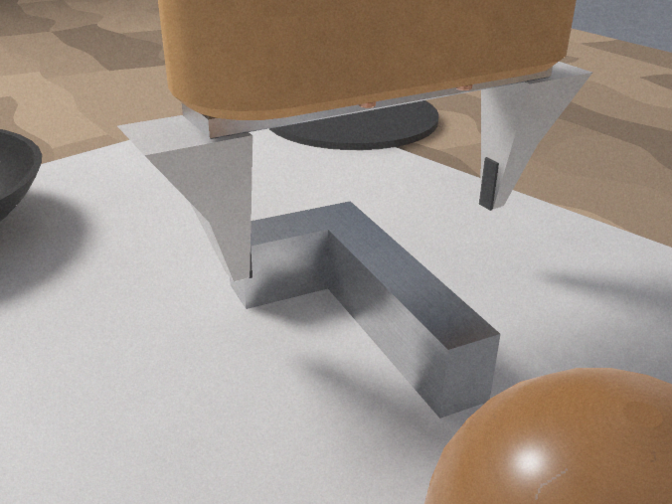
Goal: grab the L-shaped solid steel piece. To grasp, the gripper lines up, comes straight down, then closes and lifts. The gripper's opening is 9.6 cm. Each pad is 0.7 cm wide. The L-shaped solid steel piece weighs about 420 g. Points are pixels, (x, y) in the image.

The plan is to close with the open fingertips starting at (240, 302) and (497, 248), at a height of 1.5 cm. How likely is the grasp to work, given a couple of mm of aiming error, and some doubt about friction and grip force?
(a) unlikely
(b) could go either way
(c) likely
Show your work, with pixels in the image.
Way in: clear.
The fingers overlap it by 0.9 cm from their tips.
Width at the pads: 1.7 cm
Once gripped, the pads press on it head-on.
Weight: about 420 g
Center of mass: (358, 284), 0.6 cm horizontally from the middle of where it's gripped
The pads can hold that.
Answer: c
